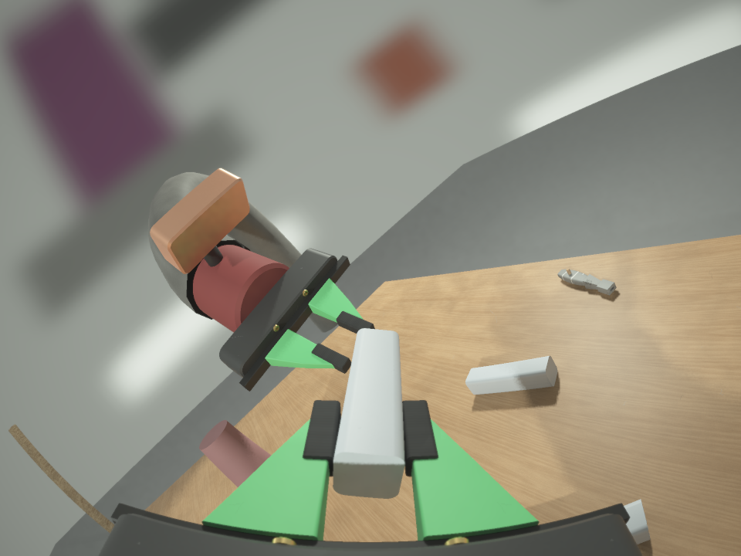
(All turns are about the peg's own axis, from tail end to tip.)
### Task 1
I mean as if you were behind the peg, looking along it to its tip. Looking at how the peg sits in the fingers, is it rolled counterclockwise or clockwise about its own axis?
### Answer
clockwise
